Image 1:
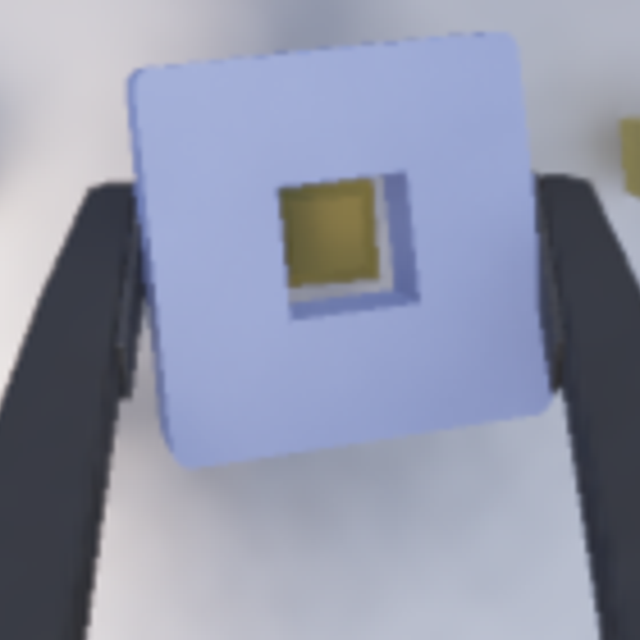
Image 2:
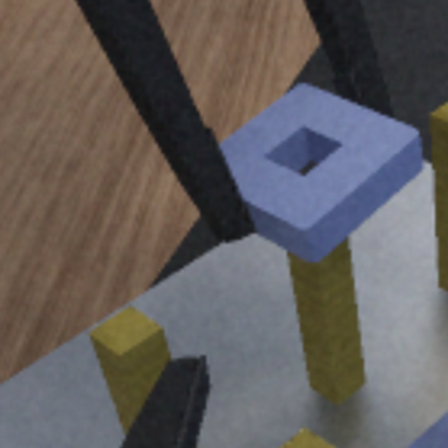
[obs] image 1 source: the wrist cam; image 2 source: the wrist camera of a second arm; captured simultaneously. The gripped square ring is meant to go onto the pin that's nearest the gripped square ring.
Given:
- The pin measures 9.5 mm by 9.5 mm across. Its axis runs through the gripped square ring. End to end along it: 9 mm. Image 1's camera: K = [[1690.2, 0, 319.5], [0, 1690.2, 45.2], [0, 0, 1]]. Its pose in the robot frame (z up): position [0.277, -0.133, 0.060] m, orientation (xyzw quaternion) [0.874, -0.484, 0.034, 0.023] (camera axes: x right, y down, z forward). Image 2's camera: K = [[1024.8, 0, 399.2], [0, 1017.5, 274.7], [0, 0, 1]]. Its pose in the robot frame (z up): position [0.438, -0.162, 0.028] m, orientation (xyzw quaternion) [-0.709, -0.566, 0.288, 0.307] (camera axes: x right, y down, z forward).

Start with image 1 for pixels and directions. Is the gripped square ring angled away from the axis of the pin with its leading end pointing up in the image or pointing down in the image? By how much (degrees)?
1 deg down
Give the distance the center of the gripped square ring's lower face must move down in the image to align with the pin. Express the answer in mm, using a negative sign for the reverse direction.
+0.5
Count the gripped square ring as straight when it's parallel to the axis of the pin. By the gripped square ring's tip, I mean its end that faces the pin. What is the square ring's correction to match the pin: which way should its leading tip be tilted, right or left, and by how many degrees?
Right, 7 degrees
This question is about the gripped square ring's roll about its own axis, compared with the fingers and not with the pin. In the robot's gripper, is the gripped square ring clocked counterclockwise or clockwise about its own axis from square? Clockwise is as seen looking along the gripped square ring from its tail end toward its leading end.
counterclockwise
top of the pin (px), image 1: (327, 235)
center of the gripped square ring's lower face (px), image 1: (326, 234)
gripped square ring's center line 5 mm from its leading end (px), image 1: (338, 240)
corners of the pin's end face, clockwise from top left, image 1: (288, 202), (360, 196), (366, 268), (294, 274)
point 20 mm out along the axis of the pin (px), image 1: (349, 264)
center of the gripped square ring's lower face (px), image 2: (312, 185)
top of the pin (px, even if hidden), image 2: (311, 202)
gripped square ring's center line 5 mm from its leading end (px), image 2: (307, 166)
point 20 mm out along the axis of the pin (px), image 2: (299, 118)
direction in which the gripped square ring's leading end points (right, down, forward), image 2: [0.14, 0.69, 0.71]
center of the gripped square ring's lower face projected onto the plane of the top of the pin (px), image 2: (314, 202)
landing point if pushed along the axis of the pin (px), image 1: (322, 229)
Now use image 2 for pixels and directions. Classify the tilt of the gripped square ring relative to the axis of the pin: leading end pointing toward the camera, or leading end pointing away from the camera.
away
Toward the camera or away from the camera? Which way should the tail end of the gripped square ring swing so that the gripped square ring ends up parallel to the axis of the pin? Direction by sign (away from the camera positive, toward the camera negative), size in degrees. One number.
+5
